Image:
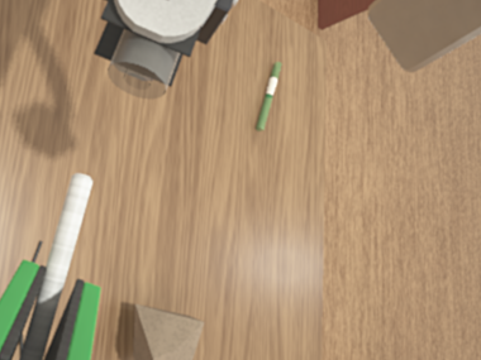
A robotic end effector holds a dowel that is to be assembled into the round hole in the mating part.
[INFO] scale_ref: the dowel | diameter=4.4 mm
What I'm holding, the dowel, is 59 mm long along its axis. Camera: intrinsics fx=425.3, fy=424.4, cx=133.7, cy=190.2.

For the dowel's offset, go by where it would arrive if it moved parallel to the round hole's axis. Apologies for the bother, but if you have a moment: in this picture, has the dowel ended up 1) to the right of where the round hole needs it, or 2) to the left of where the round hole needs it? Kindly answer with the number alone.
2
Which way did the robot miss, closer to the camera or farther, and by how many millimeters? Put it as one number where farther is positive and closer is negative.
+1.6 mm
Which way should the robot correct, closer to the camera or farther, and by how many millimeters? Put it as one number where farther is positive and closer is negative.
-1.6 mm
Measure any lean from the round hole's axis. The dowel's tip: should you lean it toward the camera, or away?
away
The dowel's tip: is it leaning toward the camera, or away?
toward
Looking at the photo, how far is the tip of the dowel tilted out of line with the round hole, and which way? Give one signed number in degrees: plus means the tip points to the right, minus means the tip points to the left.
-5.7°
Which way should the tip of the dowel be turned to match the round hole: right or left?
Right
